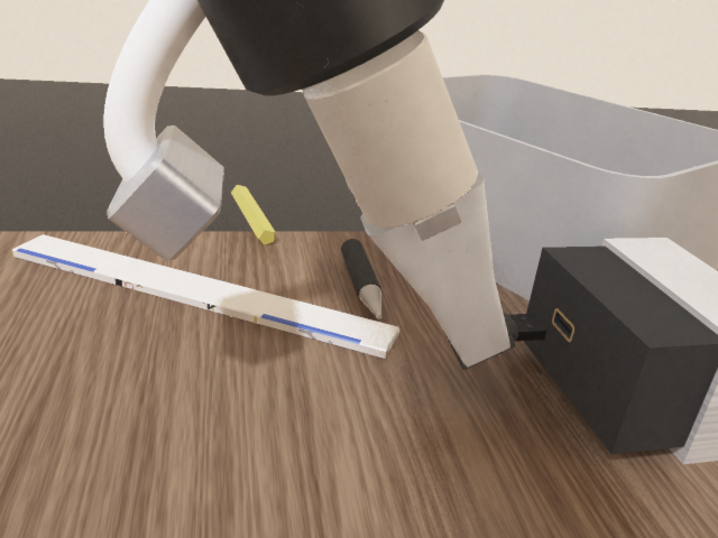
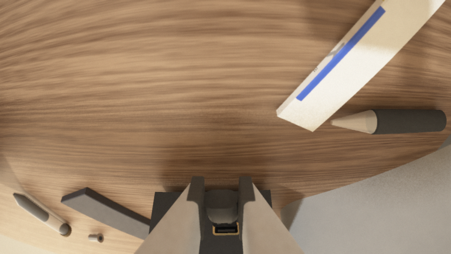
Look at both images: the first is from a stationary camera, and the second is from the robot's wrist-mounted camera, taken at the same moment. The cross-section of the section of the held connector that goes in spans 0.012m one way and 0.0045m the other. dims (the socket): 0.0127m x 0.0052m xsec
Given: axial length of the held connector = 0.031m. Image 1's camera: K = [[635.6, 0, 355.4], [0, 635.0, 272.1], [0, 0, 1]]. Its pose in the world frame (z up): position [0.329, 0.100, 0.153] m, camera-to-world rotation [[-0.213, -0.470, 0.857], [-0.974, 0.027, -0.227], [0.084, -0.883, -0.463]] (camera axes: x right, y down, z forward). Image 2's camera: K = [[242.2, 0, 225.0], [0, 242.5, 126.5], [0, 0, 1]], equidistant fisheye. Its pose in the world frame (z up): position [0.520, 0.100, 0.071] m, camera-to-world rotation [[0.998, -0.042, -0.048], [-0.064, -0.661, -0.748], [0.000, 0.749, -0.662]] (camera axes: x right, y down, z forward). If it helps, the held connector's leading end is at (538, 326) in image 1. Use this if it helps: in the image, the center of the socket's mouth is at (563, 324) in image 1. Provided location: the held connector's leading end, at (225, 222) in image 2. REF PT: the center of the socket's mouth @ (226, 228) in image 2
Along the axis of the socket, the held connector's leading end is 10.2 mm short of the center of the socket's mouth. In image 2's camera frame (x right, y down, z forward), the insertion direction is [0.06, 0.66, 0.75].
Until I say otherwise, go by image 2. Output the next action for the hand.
It's lined up and straight, so slide it straight in.
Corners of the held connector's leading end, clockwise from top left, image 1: (532, 313), (547, 330), (544, 340), (530, 322)
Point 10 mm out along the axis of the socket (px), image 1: (539, 326)
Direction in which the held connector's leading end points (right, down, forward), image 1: [0.97, -0.02, 0.23]
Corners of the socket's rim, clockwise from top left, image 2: (214, 224), (237, 224), (237, 232), (214, 233)
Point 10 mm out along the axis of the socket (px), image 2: (225, 223)
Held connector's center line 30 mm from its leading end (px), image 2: (220, 199)
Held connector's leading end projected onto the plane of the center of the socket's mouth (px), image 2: (226, 228)
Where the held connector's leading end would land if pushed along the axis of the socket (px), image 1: (562, 325)
